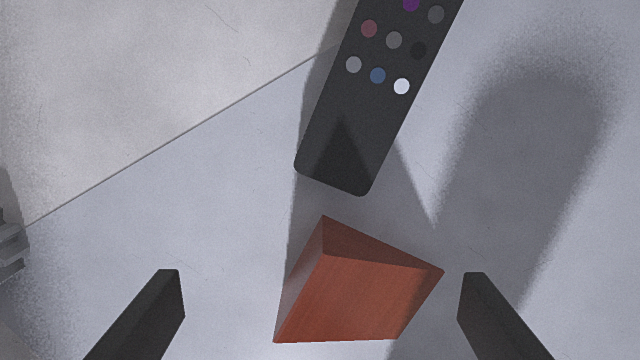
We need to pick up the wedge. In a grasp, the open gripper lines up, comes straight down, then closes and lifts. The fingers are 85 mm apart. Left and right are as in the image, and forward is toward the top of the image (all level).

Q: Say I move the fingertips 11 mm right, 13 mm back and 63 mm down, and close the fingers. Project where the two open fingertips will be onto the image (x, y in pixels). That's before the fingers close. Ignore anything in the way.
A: (259, 235) and (428, 237)

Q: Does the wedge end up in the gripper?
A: No.
